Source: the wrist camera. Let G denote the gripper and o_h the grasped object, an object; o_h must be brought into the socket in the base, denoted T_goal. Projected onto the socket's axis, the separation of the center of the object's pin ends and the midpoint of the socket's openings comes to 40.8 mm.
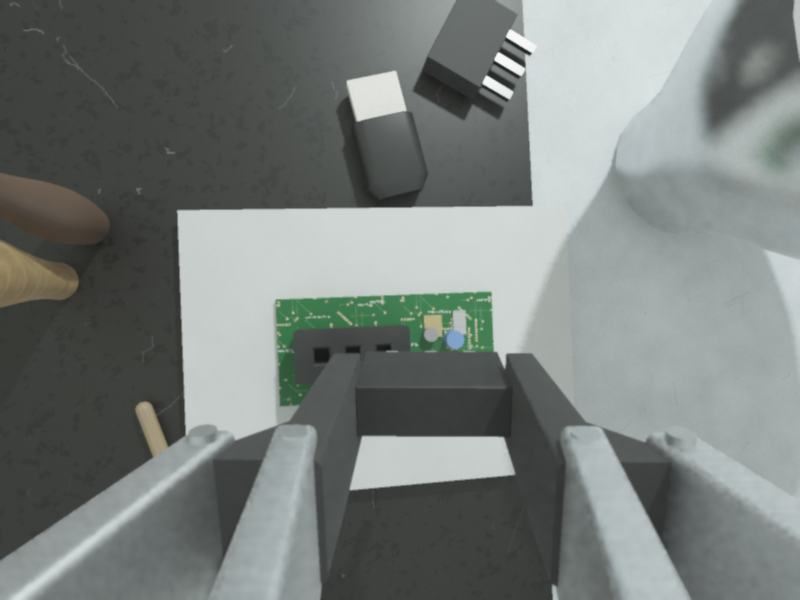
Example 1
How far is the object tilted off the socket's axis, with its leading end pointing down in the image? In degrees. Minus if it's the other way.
-14
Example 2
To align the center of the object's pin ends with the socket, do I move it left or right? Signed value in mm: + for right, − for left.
-22.2
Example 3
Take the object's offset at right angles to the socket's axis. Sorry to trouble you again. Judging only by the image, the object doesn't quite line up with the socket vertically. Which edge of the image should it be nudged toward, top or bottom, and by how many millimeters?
Bottom, 2.7 mm
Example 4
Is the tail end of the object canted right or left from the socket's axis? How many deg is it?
left, 10°
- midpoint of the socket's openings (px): (353, 354)
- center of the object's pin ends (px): (430, 356)
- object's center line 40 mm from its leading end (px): (433, 412)
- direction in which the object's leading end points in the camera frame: [0.03, -0.23, 0.97]
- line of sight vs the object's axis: 19°
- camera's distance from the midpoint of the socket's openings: 20.1 cm
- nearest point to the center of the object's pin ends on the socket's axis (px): (360, 366)
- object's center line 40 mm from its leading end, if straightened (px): (464, 371)
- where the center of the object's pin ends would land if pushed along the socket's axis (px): (410, 347)
